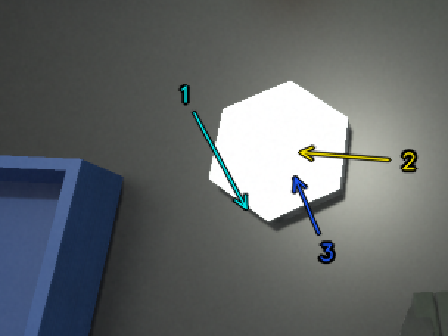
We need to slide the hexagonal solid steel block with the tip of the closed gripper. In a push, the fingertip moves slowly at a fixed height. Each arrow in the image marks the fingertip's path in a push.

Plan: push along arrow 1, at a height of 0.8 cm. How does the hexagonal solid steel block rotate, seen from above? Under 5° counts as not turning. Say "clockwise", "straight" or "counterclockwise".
counterclockwise
